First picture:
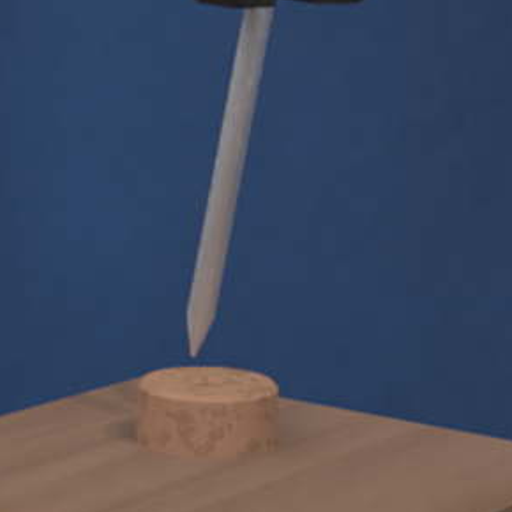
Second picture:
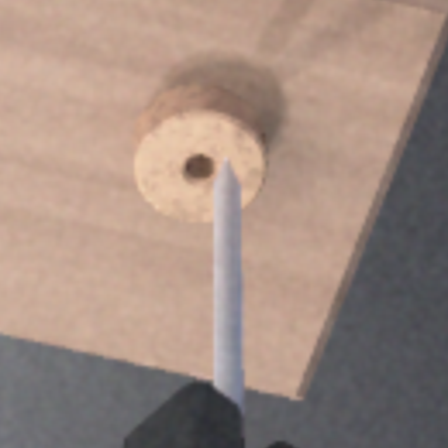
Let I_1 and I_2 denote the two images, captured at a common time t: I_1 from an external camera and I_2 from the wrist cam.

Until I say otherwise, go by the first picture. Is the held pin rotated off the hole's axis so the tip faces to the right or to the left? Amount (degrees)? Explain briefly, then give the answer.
Tip at [192, 355]
30 mm back along its center line: [257, 16]
If it were straight, that would be at [203, 6]
The difference has a component of 54.5 px to the right
At about 11.8 px/mm, that's 54.5 / 11.8 = 4.6 mm
Its rear end leans asin(4.6 / 30) = 9° that way, so its tip points to the left
Answer: 9 degrees left
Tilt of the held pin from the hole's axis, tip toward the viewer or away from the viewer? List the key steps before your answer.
If it were straight, the held pin would be seen about 78° from end-on
It's seen about 72° from end-on
Its rear end leans 78 - 72 = 6° toward the viewer, so its tip points away from the viewer
Answer: Away
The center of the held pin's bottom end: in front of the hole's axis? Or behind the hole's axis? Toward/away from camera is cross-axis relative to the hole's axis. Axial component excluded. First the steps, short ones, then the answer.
The first picture: tip at [192, 355], hole at [208, 381]
The second picture: tip at [226, 158], hole at [201, 169]
Let g be the gap along the axis, d the offset away from the first picture's camera, and s the offset to the right in the first picture
s ≈ -1.4 mm
In the first picture it looks 2.1 mm out along the axis: 0.98 g + 0.22 d = 2.1
In the second picture it looks 2.3 mm across the axis (right is positive): 0.97 d + 0.24 s = 2.3
Solving: g = 1.5 mm, d = 2.7 mm
Answer: Behind
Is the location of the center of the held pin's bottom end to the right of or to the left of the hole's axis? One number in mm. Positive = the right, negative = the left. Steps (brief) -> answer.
Tip at [192, 355], hole at [208, 381]
Gap along the axis ≈ 1.5 mm
Pushed straight in, it lands at [192, 373]
Its miss has a component of 16.0 px to the left
Scale that way ≈ 11.75 px/mm
Offset = 16.0 / 11.75 = 1.4 mm
Answer: -1.4
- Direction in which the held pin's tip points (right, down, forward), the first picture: [-0.18, 0.98, 0.13]
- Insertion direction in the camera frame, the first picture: [-0.03, 1.00, 0.02]
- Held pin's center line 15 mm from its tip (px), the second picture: [227, 280]
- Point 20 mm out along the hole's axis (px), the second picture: [213, 302]
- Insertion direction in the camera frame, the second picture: [0.05, -0.48, 0.88]
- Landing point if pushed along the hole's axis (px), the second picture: [225, 149]
